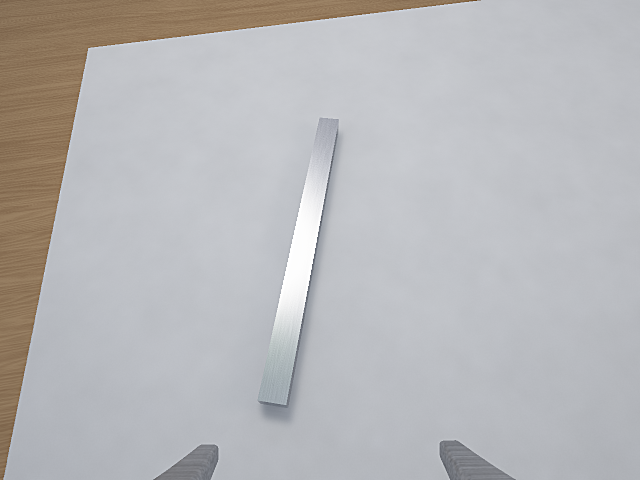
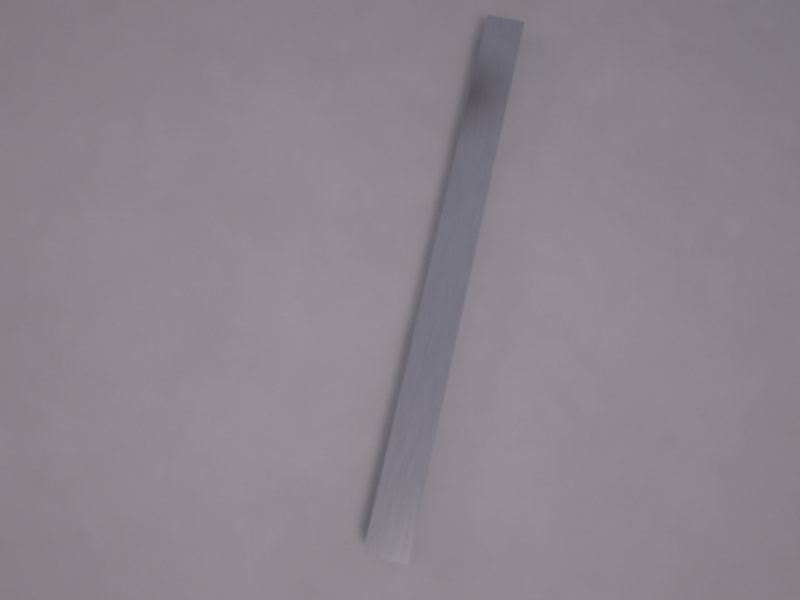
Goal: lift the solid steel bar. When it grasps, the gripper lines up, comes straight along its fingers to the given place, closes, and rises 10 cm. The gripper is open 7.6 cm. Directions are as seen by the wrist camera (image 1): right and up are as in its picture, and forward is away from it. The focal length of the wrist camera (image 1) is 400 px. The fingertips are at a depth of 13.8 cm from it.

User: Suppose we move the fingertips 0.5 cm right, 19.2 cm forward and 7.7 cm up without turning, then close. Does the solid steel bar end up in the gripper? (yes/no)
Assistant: yes

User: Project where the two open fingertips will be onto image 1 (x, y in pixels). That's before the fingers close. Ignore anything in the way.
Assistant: (283, 235) and (375, 233)

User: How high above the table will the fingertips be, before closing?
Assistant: 1.1 cm
